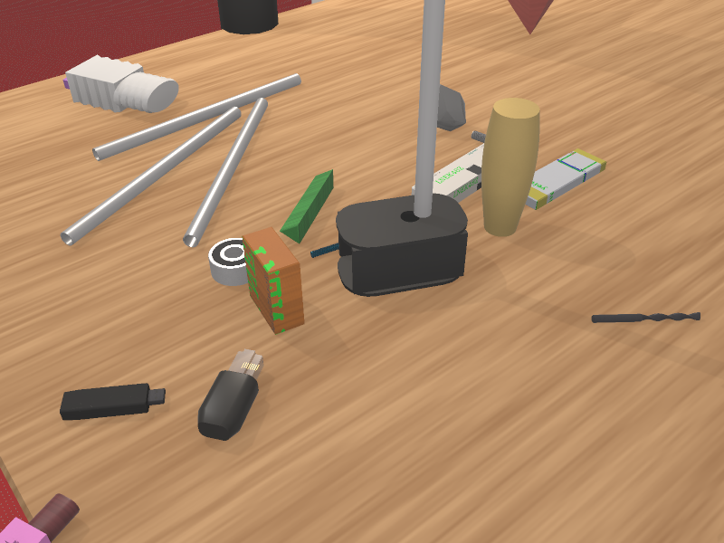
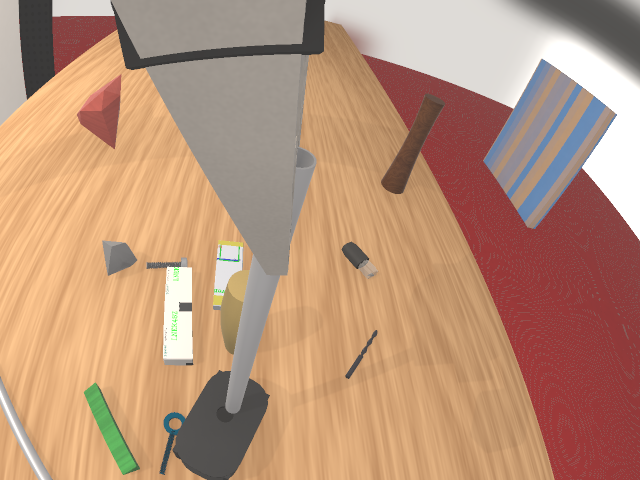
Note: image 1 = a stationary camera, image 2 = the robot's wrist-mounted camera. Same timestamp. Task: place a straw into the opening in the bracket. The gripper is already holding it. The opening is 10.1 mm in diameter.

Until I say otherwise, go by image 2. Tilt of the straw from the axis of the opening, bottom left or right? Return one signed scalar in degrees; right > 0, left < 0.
0
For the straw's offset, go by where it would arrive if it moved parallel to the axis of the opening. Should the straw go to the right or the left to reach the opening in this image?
The left
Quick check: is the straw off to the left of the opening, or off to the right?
It's off to the right.
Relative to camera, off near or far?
Far
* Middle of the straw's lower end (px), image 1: (422, 212)
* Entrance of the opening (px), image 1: (410, 216)
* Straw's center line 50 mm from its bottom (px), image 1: (427, 124)
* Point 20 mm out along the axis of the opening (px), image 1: (411, 183)
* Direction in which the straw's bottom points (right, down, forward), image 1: [0.00, 0.77, 0.63]
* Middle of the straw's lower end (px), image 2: (232, 406)
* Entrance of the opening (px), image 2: (225, 414)
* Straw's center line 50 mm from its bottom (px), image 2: (239, 375)
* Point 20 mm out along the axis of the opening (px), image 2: (226, 404)
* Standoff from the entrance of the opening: 3 mm
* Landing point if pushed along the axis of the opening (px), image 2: (232, 407)
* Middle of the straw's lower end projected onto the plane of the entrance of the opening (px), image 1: (422, 216)
